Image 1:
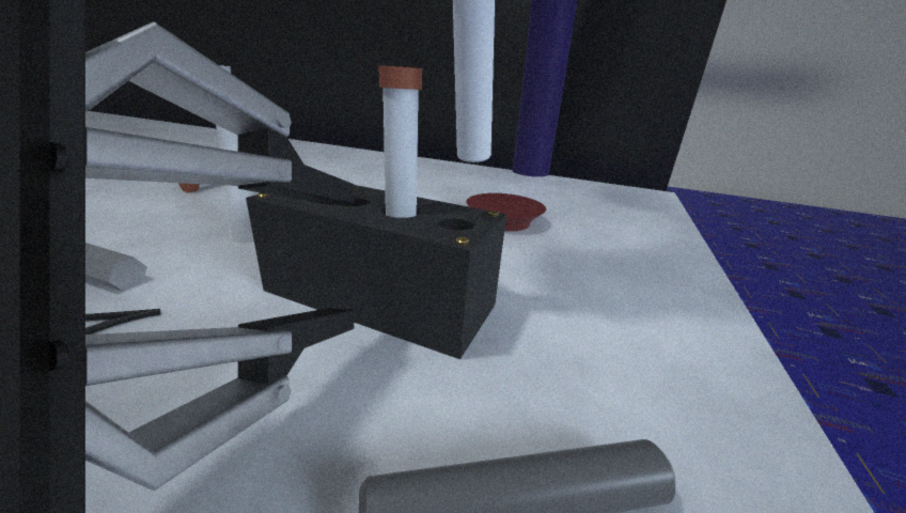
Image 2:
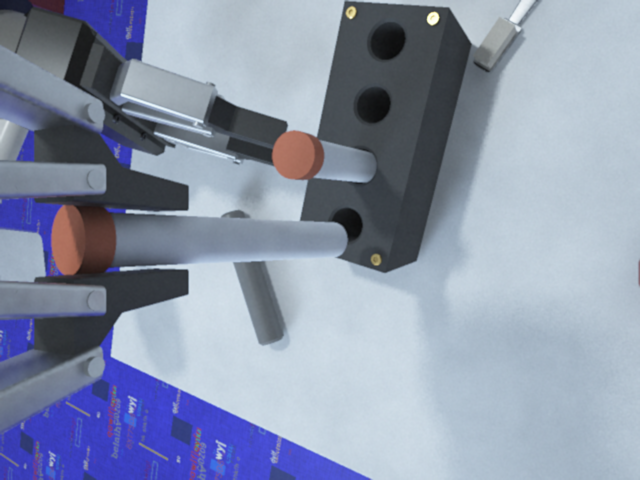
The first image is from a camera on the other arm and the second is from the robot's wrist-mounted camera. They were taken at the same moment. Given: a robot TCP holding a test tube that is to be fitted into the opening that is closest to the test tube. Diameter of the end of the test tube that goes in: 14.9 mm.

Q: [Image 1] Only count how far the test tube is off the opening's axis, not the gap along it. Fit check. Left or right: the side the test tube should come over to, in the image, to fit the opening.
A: Left

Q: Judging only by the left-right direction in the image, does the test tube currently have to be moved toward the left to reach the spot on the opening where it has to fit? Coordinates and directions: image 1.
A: Yes

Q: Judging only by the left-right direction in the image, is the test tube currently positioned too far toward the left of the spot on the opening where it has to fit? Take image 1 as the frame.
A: No

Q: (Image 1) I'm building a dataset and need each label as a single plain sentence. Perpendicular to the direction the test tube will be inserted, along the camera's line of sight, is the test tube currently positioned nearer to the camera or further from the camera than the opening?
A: It is positioned further from the camera.

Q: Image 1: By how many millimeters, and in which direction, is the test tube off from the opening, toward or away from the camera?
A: 6.9 mm away from the camera

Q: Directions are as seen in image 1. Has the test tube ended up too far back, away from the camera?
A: Yes

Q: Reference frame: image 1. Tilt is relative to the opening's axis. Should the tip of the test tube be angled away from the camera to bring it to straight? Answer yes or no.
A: no

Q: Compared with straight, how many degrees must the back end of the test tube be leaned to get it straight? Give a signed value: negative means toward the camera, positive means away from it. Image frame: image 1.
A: +10°

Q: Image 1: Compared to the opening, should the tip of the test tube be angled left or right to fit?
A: Left.

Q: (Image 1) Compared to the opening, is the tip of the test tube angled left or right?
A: Right.
